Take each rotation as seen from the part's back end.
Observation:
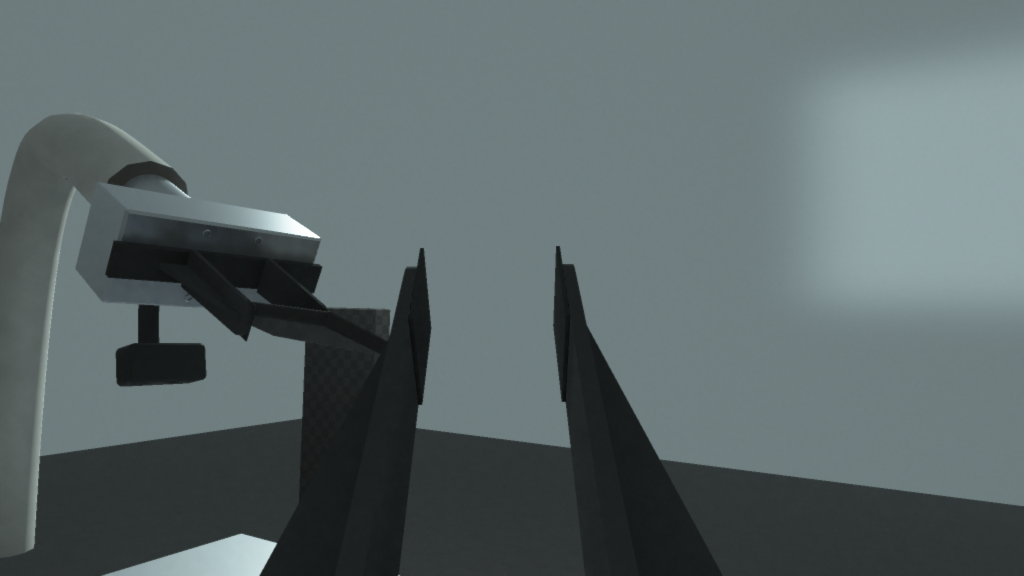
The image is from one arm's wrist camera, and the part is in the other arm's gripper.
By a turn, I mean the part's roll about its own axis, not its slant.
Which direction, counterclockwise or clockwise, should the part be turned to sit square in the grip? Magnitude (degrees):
clockwise, 20.2 deg

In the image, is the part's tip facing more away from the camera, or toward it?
toward
